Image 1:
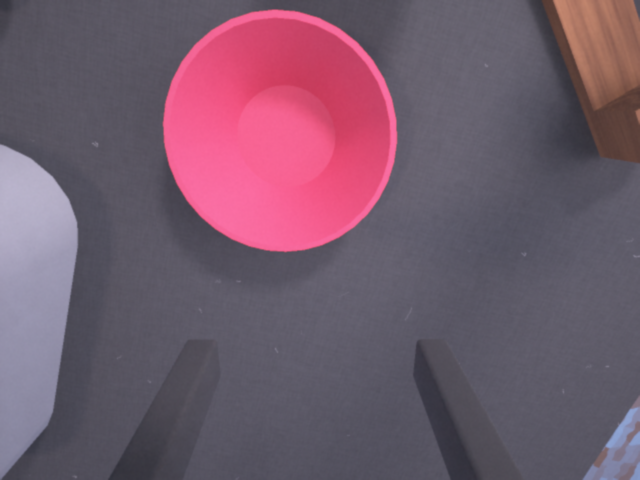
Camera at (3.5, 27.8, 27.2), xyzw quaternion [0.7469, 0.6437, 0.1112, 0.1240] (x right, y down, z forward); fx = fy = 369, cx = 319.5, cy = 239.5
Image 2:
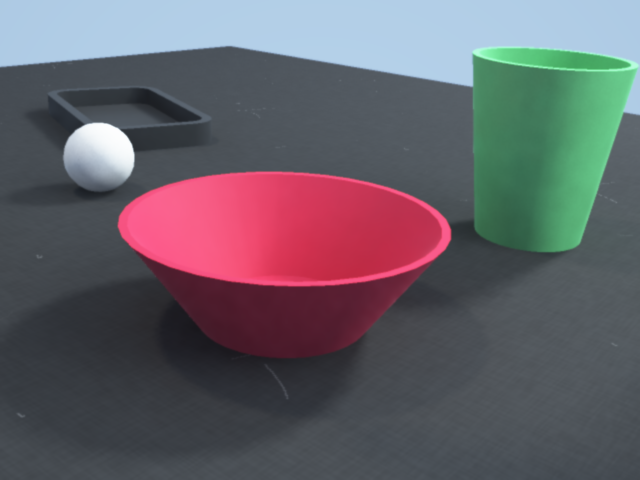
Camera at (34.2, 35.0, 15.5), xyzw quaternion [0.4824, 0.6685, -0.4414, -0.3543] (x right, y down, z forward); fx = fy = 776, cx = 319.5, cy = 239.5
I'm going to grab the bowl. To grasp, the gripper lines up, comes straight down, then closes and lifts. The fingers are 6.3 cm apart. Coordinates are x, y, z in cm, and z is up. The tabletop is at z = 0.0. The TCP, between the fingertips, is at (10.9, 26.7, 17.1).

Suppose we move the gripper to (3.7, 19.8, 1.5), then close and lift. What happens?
It swings in the fingers, since they grip too far from its center of mass.

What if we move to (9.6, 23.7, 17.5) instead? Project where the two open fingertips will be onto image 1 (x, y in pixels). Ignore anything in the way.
(112, 341) and (317, 341)

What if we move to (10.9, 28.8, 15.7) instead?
(288, 324) and (463, 324)

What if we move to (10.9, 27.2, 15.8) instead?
(242, 332) and (417, 332)

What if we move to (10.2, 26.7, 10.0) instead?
(252, 255) and (378, 255)
